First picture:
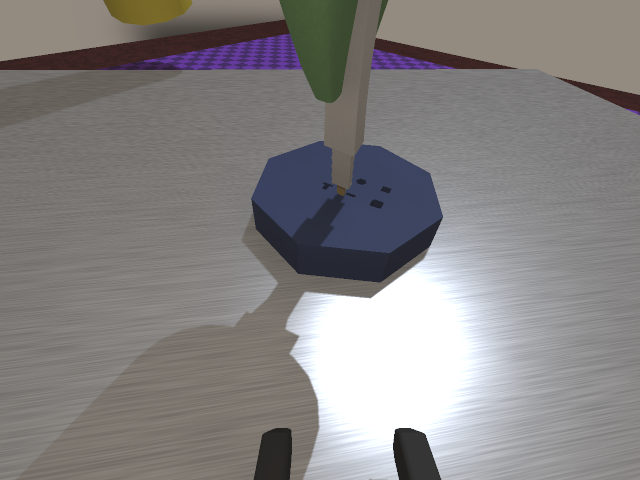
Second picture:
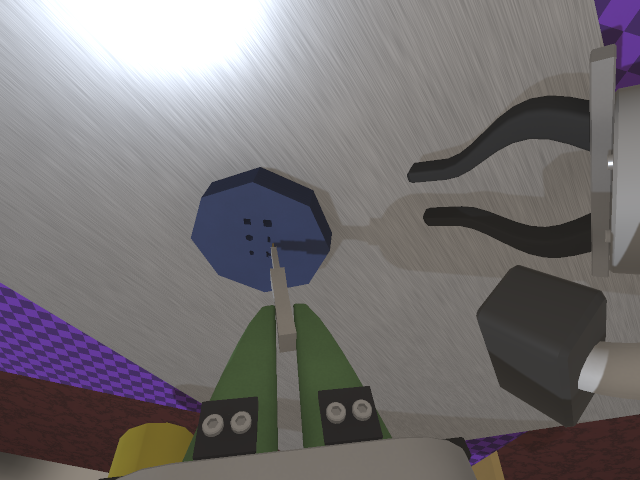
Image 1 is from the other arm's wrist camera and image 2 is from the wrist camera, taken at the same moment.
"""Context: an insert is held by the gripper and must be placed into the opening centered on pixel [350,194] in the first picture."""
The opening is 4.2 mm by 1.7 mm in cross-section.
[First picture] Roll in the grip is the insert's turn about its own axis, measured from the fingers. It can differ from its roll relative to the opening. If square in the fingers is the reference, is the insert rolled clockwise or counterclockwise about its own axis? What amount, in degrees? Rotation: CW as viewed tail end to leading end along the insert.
Hard to tell from this view: probably between 22° clockwise and 17° counterclockwise. A closer look or another angle would help.
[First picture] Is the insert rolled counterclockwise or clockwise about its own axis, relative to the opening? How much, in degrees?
Hard to tell from this view: probably between 17° clockwise and 22° counterclockwise. I'd look again from closer, or from another side.
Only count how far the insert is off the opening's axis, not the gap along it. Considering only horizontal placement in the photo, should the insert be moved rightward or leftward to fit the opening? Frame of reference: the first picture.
It should be moved rightward.
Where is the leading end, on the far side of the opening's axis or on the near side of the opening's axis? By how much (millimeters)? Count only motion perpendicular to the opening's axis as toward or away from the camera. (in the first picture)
Near side, 1 mm
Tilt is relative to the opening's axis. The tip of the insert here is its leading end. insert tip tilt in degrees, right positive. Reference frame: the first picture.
2
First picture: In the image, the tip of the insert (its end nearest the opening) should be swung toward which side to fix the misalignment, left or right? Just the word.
left
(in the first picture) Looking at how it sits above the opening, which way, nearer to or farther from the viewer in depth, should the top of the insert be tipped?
Away from the viewer
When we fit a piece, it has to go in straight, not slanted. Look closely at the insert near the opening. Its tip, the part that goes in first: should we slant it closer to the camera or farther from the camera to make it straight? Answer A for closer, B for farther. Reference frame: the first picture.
A
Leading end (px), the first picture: (341, 194)
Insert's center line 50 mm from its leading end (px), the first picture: (347, 79)
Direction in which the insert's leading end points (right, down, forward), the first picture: [0.03, 0.46, 0.89]
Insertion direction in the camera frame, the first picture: [-0.04, 0.70, 0.71]
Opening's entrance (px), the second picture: (268, 239)
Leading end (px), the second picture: (272, 244)
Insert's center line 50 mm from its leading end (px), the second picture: (282, 307)
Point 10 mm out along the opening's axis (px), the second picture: (264, 251)
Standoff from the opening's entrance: 0 mm
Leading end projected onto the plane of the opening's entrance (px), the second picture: (272, 244)
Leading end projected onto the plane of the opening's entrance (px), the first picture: (340, 194)
